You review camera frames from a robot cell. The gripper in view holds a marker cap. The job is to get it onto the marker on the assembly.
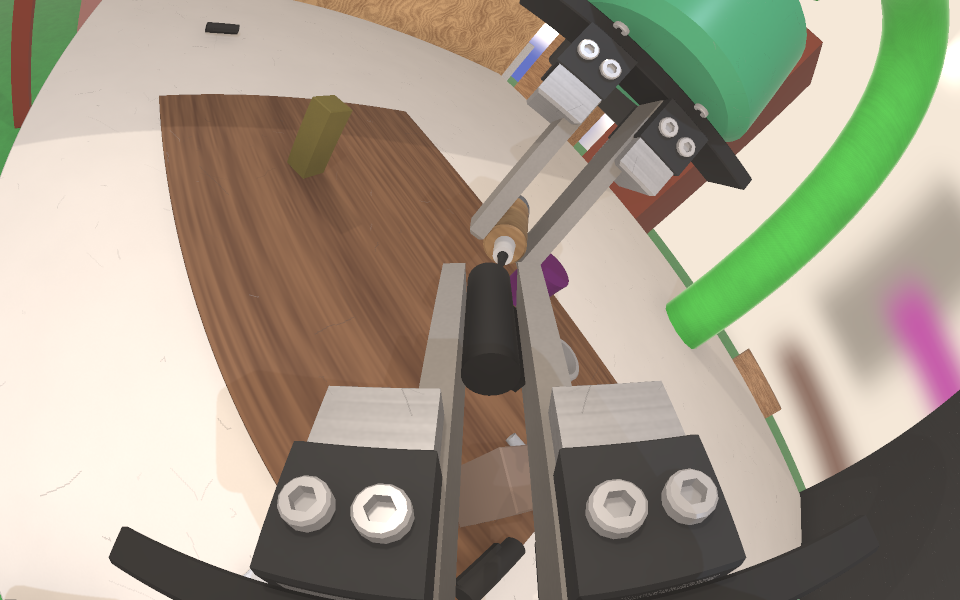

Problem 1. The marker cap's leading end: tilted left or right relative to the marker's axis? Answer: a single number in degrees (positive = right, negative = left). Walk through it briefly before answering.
Leading end at (489, 280)
30 mm back along its center line: (490, 360)
If it were straight, that would be at (470, 358)
The difference has a component of 20.0 px right
At about 5.33 px/mm, that's 20.0 / 5.33 = 3.8 mm
Its rear end leans asin(3.8 / 30) = 7° that way, so its leading end points left
Final answer: -7
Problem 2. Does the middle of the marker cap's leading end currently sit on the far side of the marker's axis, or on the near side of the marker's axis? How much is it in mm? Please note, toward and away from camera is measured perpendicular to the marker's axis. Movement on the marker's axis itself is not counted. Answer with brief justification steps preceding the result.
Leading end at (489, 280), marker at (501, 263)
Gap along the axis ≈ 9.7 mm
Pushed straight on, it lands at (493, 263)
Its miss has a component of 1.5 px to the far side
Scale that way ≈ 3.23 px/mm
Offset = 1.5 / 3.23 = 0.5 mm
Final answer: far side, 0.5 mm
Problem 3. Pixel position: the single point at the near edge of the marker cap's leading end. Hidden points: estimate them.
(492, 262)
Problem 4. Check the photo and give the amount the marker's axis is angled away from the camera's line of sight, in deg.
27°
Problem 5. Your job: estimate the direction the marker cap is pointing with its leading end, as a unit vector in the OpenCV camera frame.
[0.01, -0.56, 0.83]
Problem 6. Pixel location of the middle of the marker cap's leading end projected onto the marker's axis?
(497, 280)
